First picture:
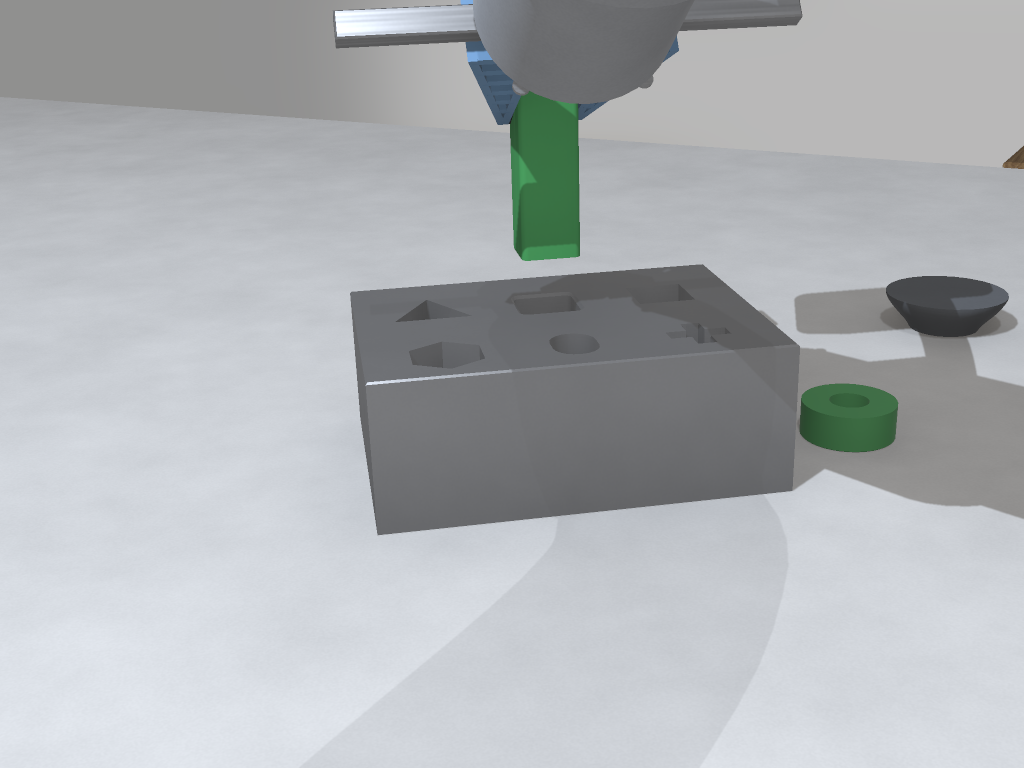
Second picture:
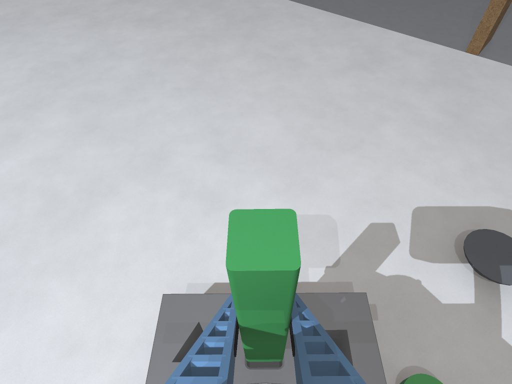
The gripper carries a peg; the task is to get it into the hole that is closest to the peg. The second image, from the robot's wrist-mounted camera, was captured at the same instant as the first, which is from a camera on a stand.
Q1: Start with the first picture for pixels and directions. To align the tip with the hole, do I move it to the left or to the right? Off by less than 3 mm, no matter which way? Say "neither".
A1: neither
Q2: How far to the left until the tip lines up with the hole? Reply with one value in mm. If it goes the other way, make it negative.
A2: 0.2
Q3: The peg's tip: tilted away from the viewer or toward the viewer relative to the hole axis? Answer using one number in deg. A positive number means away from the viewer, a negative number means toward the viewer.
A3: 0.0
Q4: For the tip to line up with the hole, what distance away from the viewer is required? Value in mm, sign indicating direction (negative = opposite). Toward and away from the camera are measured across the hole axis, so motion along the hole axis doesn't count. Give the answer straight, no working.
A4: 1.1
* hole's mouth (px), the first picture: (547, 302)
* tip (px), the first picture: (546, 251)
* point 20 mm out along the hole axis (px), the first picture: (545, 245)
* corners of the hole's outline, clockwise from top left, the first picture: (512, 296), (570, 292), (582, 309), (522, 314)
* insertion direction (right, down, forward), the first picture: [0.03, 0.93, 0.36]
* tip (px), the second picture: (264, 341)
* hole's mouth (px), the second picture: (264, 347)
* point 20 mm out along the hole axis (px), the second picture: (264, 337)
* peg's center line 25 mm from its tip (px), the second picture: (264, 326)
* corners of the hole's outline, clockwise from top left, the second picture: (247, 329), (281, 329), (282, 367), (246, 367)
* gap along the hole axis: 18.2 mm
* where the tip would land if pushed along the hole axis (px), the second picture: (264, 349)
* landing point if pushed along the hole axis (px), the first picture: (547, 303)
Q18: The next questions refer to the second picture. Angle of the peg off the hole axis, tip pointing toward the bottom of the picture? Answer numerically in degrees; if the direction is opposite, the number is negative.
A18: 0.0
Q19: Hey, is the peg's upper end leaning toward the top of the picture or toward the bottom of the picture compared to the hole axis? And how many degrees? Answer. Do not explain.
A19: 0.0°
